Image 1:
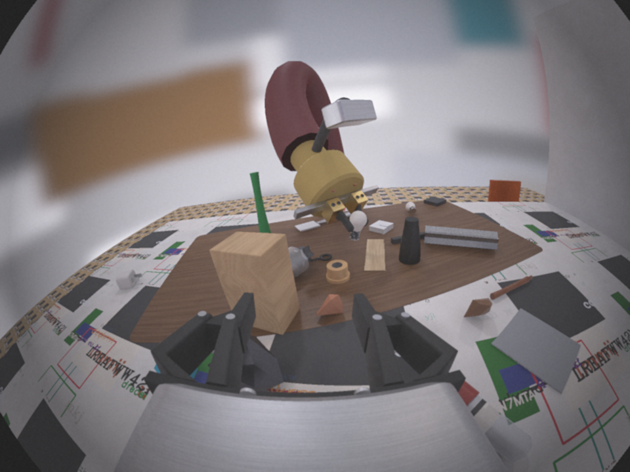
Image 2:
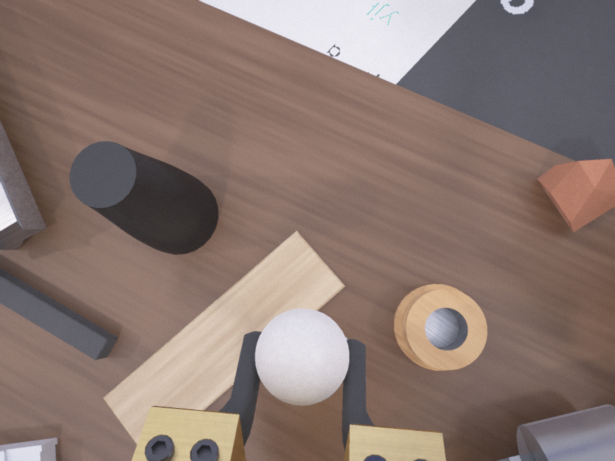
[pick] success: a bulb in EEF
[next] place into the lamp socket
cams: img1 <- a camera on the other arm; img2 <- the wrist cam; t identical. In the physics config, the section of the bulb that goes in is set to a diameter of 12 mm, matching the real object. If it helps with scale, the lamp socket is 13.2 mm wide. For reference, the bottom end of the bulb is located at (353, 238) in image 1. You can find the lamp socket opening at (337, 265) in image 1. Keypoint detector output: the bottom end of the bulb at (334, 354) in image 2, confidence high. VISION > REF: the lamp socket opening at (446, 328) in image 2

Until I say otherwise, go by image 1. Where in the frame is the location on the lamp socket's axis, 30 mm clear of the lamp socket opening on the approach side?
(335, 242)

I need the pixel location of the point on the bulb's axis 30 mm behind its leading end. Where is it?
(359, 215)

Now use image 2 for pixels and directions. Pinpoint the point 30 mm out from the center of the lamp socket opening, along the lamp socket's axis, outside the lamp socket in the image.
(472, 335)

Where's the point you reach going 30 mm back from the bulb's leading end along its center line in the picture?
(294, 356)

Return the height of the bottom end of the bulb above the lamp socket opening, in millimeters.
20 mm

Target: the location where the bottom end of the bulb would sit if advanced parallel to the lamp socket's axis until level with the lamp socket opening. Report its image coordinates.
(335, 347)

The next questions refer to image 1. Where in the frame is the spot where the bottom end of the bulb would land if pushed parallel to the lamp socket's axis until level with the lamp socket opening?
(354, 253)

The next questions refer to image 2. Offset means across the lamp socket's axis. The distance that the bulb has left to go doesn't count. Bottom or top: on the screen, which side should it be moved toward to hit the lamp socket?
top

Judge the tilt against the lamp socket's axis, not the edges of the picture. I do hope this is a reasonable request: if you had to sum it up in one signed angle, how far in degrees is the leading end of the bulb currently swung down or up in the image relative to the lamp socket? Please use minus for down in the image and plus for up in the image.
-5°

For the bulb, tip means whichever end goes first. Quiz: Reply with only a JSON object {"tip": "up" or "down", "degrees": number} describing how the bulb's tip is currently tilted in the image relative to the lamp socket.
{"tip": "down", "degrees": 5}
